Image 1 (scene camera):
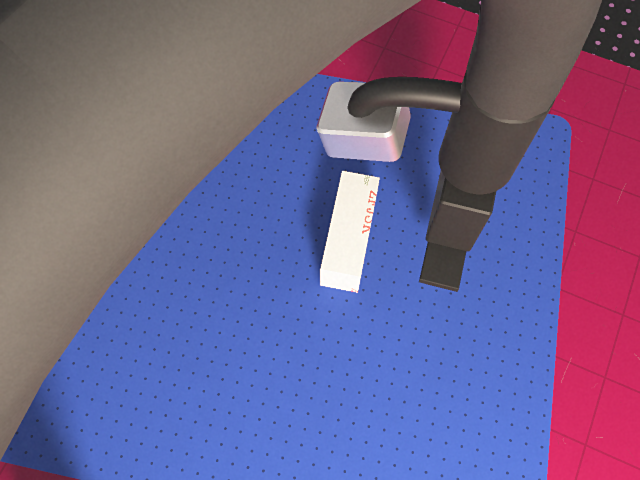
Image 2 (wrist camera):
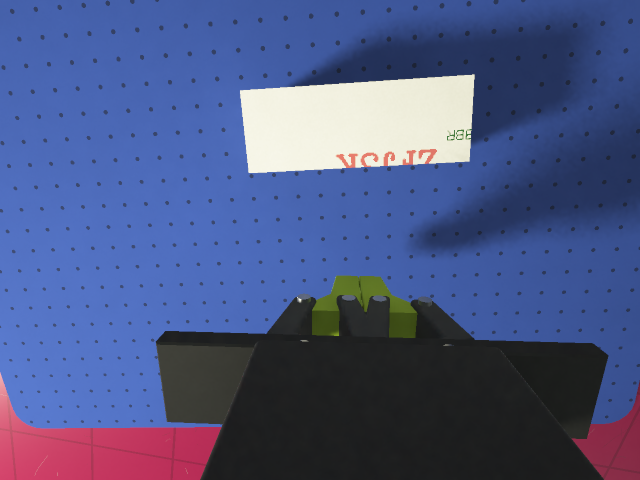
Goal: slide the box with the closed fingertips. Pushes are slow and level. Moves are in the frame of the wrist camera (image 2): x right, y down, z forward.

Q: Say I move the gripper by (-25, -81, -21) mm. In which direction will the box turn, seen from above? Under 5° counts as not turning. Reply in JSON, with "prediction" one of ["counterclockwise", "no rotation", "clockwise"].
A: {"prediction": "clockwise"}

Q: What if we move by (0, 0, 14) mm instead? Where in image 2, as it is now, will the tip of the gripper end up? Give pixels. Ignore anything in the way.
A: (354, 283)

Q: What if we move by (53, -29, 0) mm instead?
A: (484, 219)
